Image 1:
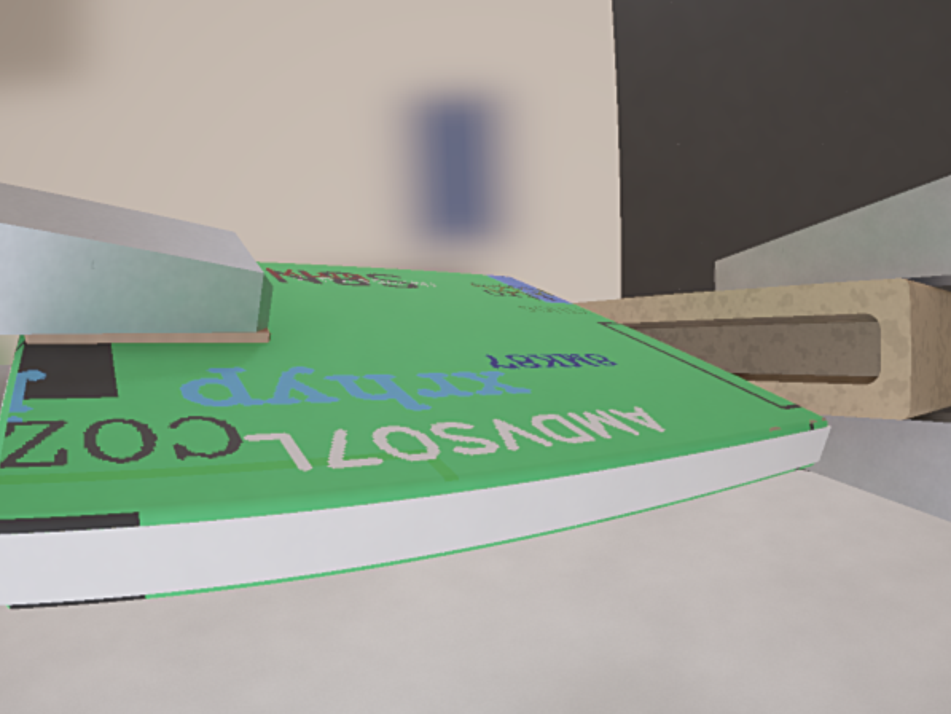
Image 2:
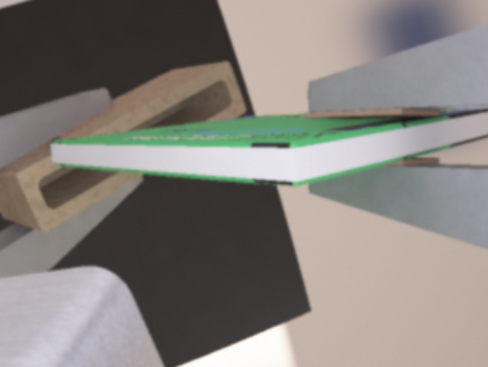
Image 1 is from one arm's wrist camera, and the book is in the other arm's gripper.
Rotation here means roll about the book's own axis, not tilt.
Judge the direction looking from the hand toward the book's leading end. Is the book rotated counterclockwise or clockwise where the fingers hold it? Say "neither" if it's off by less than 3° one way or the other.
Counterclockwise
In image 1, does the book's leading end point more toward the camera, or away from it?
Away
